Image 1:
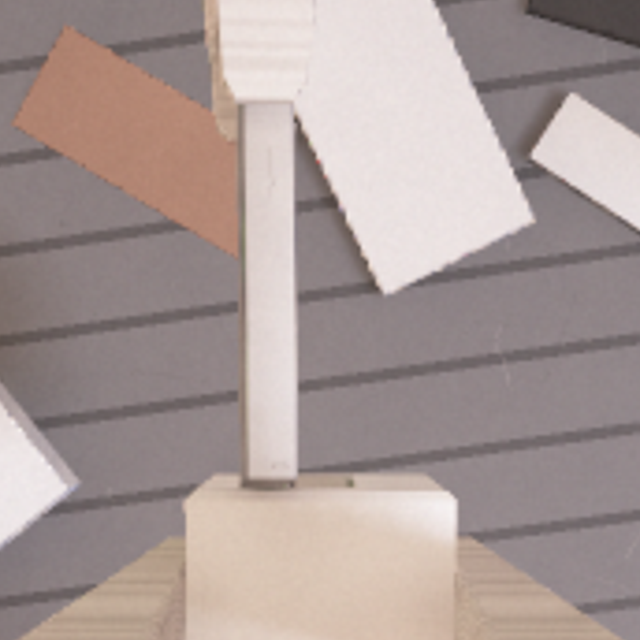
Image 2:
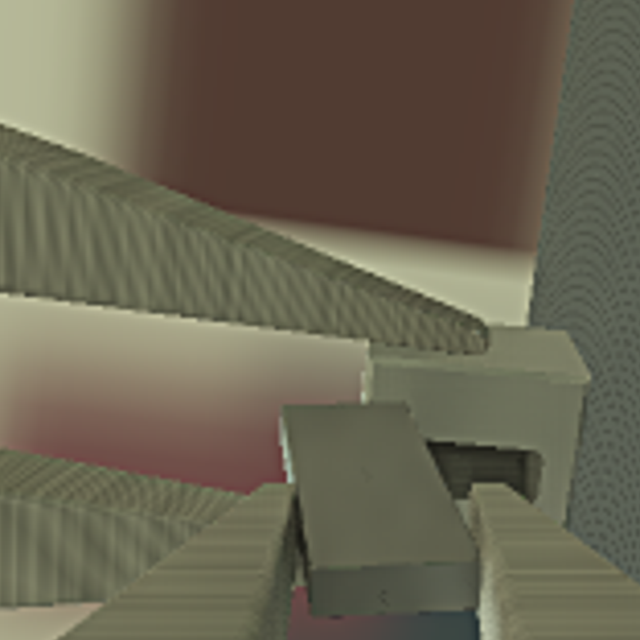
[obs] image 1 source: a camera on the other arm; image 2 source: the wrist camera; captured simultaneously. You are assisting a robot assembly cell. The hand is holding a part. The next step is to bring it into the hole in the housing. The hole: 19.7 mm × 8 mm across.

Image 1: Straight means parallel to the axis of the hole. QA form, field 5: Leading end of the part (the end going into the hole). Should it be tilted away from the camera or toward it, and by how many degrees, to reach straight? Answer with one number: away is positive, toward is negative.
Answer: 7°

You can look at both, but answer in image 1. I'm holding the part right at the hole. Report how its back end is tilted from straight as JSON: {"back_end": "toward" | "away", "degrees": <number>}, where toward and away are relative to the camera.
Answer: {"back_end": "away", "degrees": 7}

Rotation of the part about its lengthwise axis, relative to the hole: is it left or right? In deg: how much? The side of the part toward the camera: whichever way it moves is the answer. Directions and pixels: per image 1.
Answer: 6 degrees right

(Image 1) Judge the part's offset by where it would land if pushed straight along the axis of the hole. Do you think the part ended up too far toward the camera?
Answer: Yes
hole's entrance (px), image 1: [321, 482]
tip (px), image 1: [267, 483]
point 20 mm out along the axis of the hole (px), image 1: [321, 312]
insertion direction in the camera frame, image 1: [0.00, 0.99, 0.11]
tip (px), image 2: [343, 421]
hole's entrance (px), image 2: [469, 472]
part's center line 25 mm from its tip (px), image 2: [362, 480]
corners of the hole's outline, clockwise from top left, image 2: [400, 437], [544, 451], [536, 507], [394, 493]
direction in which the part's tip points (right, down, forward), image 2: [-0.11, -0.33, 0.94]
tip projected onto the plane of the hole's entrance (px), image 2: [343, 419]
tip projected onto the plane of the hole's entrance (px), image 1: [267, 493]

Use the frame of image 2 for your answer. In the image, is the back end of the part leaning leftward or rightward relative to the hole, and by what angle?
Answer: Rightward, 7°

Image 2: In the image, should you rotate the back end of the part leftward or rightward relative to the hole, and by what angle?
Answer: Leftward, 7°
